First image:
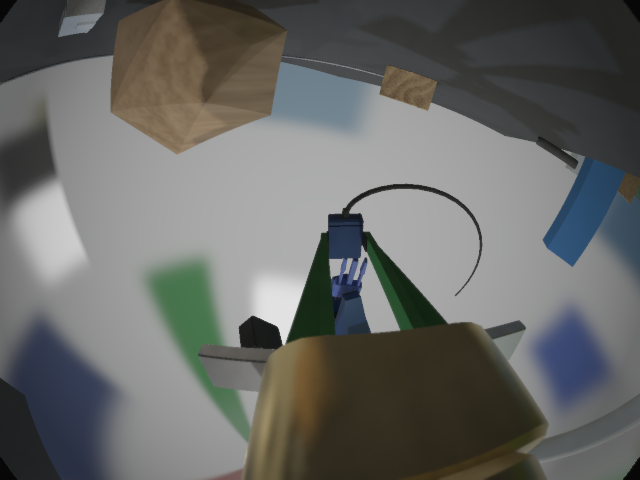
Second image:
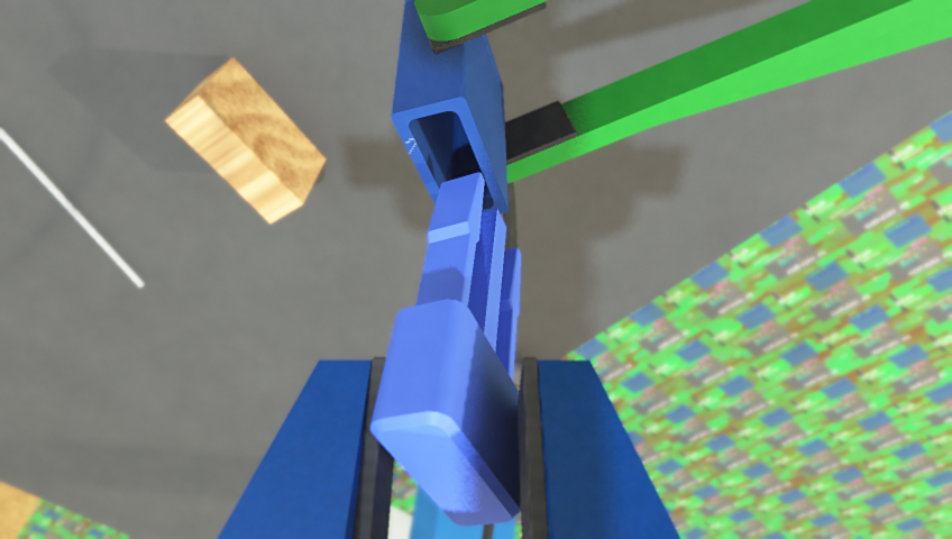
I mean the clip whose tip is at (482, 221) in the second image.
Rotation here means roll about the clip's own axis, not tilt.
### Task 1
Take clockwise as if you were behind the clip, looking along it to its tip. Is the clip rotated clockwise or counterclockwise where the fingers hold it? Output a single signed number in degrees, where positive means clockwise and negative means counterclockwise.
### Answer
-23
